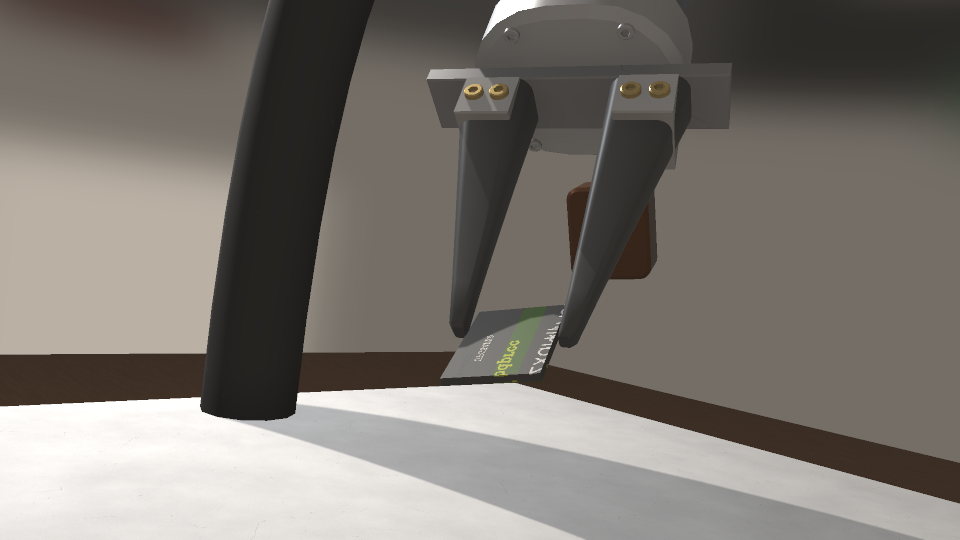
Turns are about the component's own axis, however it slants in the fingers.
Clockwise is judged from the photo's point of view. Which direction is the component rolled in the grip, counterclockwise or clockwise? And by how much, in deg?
counterclockwise, 9.4°

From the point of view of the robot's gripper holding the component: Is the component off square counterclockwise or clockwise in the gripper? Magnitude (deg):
clockwise, 9.4°

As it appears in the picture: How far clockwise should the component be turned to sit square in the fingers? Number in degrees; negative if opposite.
9.4
